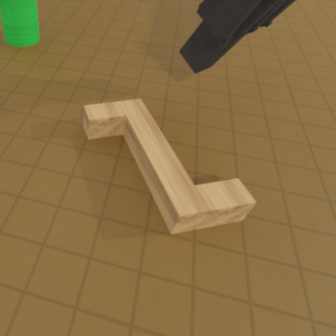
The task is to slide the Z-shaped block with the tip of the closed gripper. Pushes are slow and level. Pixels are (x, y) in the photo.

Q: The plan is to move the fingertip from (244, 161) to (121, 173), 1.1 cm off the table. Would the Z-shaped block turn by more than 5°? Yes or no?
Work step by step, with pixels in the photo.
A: In the photo, it goes mostly left.
The center of mass is at (153, 156).
The push's line passes below the center of mass.
Pushing left, below the center of mass, turns it clockwise.
Answer: Yes
